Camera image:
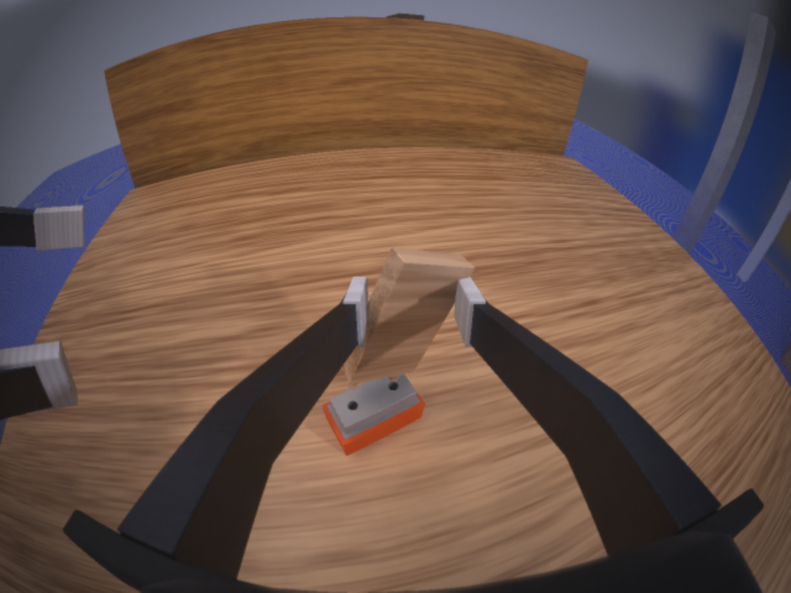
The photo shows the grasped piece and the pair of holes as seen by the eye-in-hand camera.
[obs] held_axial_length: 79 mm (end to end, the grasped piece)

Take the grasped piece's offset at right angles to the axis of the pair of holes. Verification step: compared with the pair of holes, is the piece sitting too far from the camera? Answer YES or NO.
YES

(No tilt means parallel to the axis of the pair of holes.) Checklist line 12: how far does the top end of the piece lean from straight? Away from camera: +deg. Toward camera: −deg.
11°

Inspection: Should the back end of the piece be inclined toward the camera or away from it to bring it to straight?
The back end should be inclined 11° toward the camera.

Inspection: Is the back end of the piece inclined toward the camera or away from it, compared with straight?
The back end is inclined 11° away from the camera.

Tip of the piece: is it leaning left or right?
Left.

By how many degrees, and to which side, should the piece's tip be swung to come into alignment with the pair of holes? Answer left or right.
19 degrees, right

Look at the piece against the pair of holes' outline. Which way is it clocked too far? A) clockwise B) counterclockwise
A

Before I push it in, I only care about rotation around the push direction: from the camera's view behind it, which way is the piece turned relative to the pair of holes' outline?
Clockwise

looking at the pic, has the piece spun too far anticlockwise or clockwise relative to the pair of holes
clockwise

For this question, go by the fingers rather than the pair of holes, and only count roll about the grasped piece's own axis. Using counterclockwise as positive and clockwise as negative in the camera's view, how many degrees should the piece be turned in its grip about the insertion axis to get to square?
-31°
